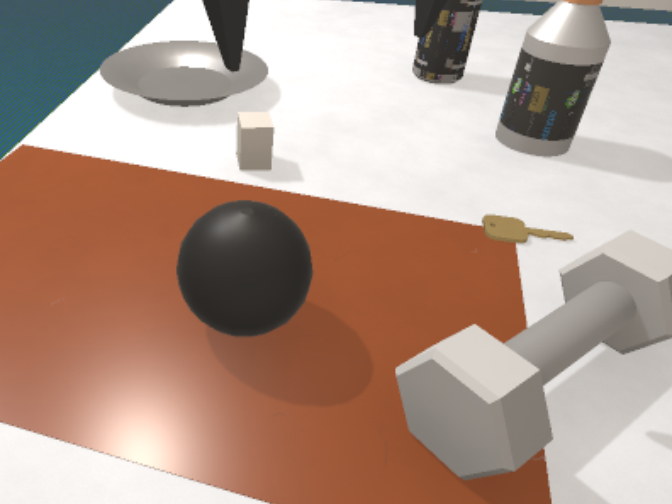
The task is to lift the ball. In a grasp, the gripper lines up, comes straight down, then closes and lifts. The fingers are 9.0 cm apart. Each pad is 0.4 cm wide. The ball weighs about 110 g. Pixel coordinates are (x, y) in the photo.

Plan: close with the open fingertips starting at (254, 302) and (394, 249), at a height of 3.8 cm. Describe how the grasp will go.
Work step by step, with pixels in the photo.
Way in: a finger hits the ball at (253, 273).
Answer: A finger hits the ball on the way in.
